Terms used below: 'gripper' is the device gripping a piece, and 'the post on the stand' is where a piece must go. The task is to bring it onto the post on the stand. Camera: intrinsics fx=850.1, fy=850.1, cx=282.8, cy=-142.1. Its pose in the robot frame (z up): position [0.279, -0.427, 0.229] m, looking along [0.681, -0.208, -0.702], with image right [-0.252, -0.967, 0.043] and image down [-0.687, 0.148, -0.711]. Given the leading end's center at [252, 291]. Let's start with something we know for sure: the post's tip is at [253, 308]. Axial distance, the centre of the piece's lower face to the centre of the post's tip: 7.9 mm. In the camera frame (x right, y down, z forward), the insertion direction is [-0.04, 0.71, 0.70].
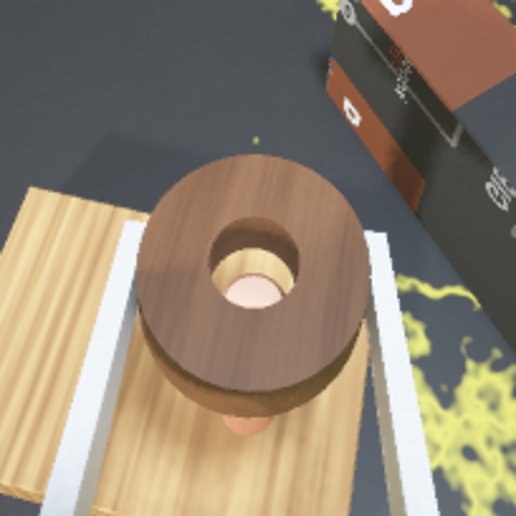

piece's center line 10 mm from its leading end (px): [254, 261]
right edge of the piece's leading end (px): [363, 297]
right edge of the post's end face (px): [283, 309]
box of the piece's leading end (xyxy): [139, 188, 363, 418]
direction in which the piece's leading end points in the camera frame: [-0.06, 0.77, 0.63]
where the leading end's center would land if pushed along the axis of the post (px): [251, 308]
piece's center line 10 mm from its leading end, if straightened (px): [253, 267]
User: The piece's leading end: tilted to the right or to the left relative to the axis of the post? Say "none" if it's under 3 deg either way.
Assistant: none
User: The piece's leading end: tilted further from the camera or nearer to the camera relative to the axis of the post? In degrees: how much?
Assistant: nearer, 6 deg
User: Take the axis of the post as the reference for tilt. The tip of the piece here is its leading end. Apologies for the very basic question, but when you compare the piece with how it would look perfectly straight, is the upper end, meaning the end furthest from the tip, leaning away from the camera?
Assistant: Yes
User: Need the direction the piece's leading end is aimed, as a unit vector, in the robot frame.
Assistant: [-0.09, 0.04, -1.00]
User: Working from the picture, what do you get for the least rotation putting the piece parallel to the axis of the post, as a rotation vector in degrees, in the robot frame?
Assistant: [-2, -5, 0]
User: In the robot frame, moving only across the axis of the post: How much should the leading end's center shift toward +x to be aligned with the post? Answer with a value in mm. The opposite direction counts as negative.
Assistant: -0.1
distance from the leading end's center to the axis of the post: 0.3 mm
